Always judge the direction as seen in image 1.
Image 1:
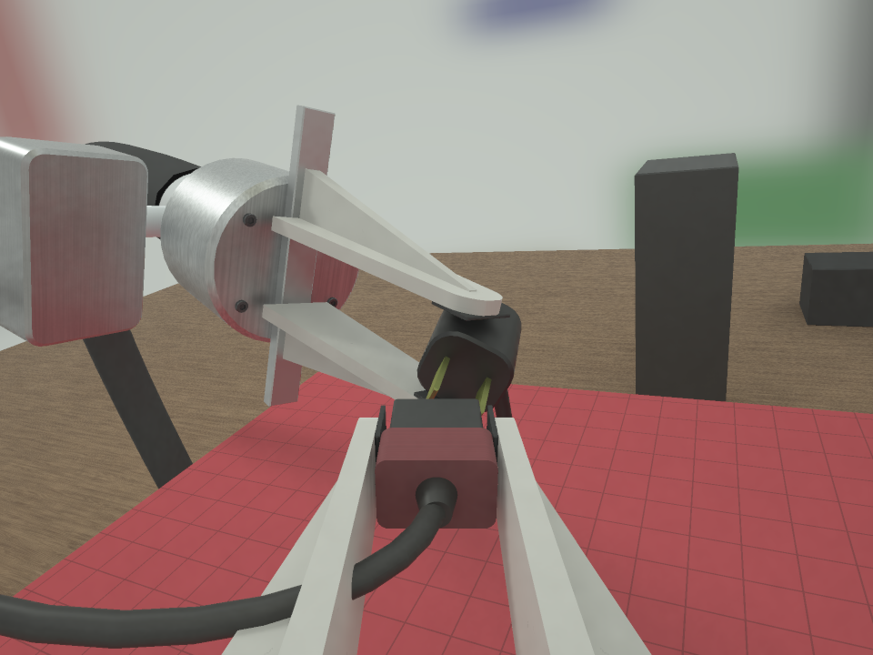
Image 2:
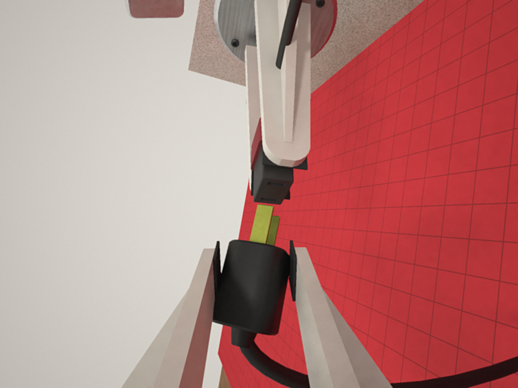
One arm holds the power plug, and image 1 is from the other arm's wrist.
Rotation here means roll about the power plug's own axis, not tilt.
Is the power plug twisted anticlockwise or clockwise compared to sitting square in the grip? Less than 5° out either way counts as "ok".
Clockwise
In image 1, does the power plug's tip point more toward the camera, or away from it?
Toward
